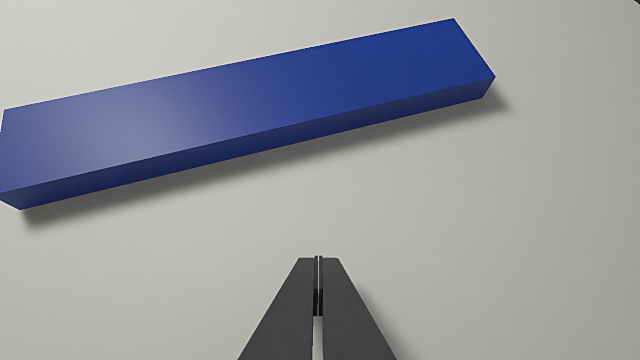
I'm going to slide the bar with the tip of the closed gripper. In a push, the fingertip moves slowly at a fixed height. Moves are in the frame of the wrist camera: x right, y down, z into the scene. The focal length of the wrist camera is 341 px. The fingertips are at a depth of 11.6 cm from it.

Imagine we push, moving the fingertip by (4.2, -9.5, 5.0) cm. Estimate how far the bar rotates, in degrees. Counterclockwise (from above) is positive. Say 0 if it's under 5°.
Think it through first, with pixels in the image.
The push goes from (318, 268) to (404, 46).
In the image, it goes mostly up.
The center of mass is at (261, 103).
The push's line passes right of the center of mass.
Pushing up, right of the center of mass, turns it counterclockwise.
Answer: 17

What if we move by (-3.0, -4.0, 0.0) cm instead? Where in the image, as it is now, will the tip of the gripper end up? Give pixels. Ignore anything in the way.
(229, 150)

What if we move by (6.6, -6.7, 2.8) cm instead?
(473, 91)

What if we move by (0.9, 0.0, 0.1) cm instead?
(346, 267)
